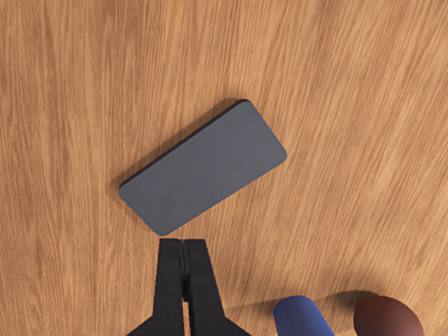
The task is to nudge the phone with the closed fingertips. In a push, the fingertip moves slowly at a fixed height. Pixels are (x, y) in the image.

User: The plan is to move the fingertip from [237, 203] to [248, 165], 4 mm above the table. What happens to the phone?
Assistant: It slides, and turns counterclockwise by about 15° (seen from above).

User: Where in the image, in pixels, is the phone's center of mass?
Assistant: [199, 172]
